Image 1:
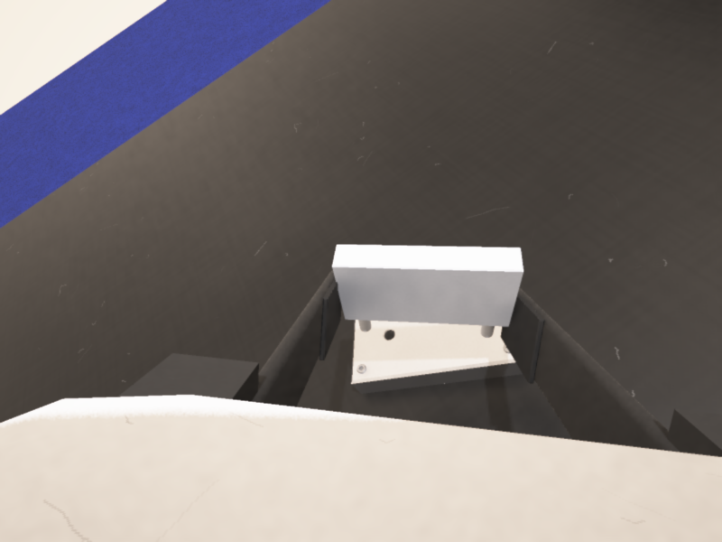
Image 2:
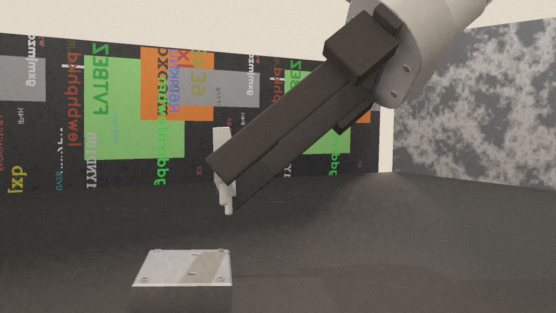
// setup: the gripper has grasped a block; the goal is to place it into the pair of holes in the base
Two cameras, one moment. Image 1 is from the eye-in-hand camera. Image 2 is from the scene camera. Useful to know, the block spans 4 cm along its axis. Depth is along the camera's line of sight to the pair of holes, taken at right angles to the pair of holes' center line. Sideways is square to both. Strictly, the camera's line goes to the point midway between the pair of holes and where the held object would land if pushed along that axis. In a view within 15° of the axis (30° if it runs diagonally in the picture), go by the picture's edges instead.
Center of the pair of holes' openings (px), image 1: [436, 326]
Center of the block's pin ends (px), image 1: [424, 330]
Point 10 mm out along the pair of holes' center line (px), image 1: [429, 315]
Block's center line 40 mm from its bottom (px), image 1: [425, 257]
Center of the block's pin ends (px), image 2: [226, 210]
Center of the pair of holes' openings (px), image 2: [193, 263]
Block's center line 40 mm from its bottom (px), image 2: [224, 140]
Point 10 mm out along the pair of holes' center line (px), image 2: [193, 245]
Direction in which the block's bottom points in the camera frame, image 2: [0.05, 0.98, -0.21]
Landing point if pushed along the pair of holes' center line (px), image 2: [225, 262]
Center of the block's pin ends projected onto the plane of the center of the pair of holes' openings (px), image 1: [445, 364]
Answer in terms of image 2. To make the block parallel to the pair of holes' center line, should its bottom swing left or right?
Left
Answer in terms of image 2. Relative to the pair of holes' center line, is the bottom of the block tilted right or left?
Right
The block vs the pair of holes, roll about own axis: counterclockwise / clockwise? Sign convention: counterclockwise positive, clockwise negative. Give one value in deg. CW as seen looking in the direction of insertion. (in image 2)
-4
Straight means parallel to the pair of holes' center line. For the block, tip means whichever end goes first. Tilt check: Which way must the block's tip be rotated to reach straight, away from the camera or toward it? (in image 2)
The tip must be rotated 17° away from the camera.
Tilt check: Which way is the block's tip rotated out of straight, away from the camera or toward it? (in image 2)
The tip is rotated 17° toward the camera.
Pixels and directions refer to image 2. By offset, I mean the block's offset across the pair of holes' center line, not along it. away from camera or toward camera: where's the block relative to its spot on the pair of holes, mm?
away from camera, 2.5 mm
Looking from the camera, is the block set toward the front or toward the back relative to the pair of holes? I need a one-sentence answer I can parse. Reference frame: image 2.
It is set toward the back.
